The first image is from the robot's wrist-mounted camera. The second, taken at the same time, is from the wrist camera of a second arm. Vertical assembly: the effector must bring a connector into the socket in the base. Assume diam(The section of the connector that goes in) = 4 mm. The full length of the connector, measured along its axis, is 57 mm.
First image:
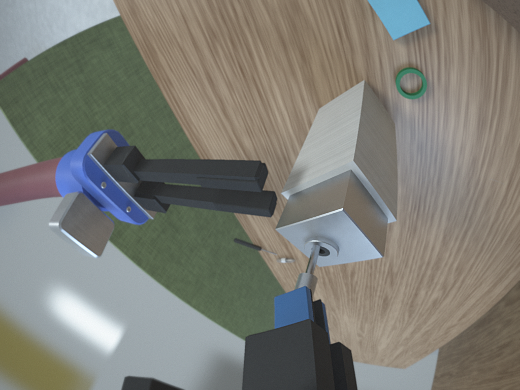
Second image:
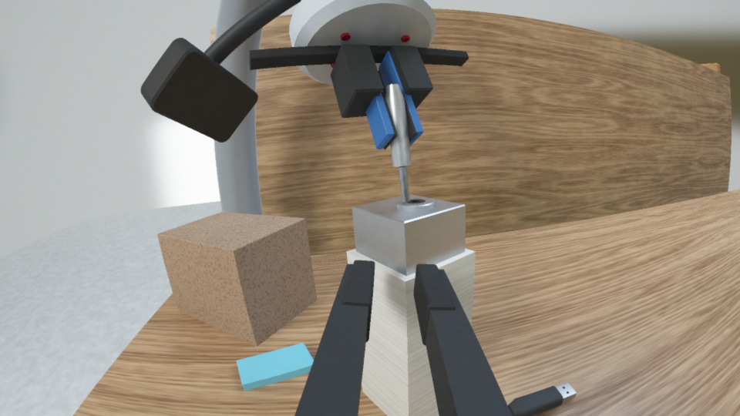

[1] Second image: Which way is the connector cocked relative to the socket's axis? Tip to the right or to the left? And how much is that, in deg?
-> right, 3°

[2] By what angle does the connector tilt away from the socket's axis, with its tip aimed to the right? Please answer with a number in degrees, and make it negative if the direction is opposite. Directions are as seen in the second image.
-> 3

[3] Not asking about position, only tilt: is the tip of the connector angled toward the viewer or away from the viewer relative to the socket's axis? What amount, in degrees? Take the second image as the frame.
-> toward, 3°

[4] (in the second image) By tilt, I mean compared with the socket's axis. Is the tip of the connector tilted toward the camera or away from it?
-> toward

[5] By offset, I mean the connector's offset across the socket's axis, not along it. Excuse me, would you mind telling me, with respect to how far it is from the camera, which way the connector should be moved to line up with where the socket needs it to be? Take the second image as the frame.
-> Farther from the camera

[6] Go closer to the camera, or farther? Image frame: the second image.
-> Farther.

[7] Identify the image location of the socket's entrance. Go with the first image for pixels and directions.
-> (320, 251)

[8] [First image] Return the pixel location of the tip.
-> (316, 246)

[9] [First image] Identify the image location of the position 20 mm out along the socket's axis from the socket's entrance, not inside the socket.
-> (309, 286)

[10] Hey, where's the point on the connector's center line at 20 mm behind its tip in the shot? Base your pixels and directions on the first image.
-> (307, 281)

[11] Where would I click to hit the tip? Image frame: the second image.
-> (406, 202)

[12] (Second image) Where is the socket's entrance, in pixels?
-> (415, 201)

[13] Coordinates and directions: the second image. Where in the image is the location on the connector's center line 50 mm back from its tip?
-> (394, 99)

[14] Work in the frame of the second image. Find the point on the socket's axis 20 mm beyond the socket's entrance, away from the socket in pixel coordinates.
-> (413, 161)

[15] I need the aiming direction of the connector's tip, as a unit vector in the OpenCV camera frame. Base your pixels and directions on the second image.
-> [0.12, 0.98, 0.18]

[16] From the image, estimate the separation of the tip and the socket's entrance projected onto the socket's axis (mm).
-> 0.2 mm

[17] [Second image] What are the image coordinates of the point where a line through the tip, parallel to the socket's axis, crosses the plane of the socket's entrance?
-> (406, 202)

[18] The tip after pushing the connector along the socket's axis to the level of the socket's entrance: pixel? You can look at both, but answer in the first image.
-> (316, 245)

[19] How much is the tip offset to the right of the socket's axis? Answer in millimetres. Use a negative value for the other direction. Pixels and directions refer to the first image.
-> -2.7

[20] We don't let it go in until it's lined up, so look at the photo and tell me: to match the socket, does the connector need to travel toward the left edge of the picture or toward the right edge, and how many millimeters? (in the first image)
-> Toward the right edge, 2.7 mm
